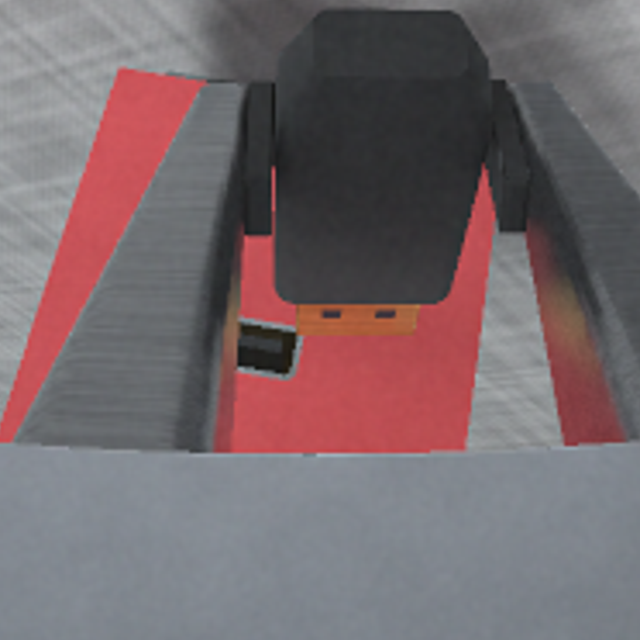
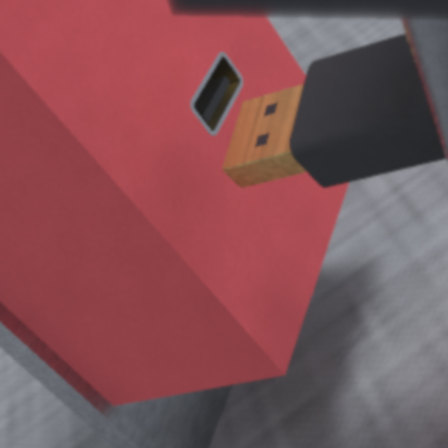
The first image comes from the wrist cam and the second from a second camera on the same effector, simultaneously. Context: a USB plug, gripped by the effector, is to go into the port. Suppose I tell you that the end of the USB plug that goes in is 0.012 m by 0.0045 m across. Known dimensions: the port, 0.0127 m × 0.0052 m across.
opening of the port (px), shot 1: (236, 343)
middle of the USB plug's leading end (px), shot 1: (354, 317)
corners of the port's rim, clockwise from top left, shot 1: (184, 311), (298, 332), (289, 375), (173, 353)
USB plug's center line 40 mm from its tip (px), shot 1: (383, 96)
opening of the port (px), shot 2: (217, 92)
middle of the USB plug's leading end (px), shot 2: (241, 144)
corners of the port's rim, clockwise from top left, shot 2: (222, 54), (241, 80), (212, 133), (192, 106)
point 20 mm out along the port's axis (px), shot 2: (333, 55)
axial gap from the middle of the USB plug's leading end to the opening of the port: 0.0077 m
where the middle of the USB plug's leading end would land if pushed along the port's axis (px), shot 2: (195, 157)
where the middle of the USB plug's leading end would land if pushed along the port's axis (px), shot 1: (352, 346)
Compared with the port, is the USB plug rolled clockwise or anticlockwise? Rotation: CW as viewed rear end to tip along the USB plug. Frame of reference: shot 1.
anticlockwise
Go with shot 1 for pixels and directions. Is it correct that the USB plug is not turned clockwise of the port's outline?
Yes
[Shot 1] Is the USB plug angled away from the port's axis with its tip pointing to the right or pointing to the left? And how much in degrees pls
left, 1 degree
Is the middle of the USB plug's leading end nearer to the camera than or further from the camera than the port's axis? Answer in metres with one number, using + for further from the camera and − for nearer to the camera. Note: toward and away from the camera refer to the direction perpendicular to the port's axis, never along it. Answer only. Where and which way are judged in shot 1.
-0.0003
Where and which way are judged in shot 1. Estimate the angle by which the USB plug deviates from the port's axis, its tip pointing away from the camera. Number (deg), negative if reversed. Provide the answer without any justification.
0
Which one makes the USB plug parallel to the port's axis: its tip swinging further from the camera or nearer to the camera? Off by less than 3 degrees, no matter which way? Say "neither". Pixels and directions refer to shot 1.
neither
